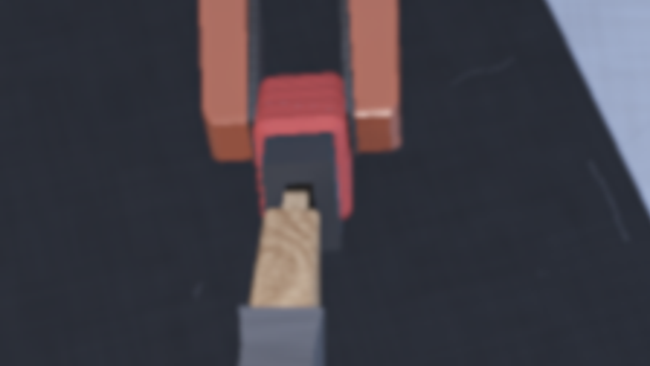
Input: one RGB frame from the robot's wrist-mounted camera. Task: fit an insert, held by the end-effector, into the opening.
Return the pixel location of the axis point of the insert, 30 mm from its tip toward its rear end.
(282,349)

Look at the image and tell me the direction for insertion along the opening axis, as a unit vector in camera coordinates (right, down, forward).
[-0.03, -0.47, 0.88]

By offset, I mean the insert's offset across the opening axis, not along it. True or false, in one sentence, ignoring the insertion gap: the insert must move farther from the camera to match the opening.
True, it must move farther from the camera.

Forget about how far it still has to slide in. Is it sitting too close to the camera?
Yes

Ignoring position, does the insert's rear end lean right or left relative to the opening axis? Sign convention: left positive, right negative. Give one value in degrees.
1

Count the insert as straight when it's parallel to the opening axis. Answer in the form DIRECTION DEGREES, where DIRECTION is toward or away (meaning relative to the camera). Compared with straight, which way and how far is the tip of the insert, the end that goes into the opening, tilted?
toward 4

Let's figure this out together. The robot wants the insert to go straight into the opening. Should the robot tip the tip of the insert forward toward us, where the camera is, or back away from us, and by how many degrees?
Back away from us, 4 degrees.

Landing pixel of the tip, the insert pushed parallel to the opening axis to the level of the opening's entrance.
(298,187)

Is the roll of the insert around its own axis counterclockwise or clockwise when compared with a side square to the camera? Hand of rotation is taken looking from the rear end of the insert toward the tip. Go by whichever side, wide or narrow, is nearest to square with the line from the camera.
counterclockwise

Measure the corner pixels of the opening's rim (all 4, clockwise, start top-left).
(285,184), (312,182), (317,231), (290,233)

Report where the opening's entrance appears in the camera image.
(301,208)

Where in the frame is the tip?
(296,213)

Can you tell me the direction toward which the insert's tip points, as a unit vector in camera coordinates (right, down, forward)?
[0.00, -0.53, 0.85]

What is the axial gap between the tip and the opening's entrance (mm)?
7.4 mm
